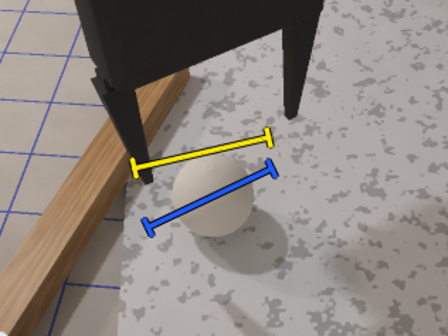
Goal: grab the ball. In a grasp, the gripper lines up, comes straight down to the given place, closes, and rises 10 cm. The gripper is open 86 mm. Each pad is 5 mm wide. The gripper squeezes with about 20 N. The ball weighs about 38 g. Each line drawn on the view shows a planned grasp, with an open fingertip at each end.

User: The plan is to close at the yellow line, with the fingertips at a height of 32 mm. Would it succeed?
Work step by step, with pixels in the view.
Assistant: Open fingertips: (134, 168) and (268, 137)
Way in: clear.
Between the pads: nothing. They close 4 mm to the side of it.
Answer: No.
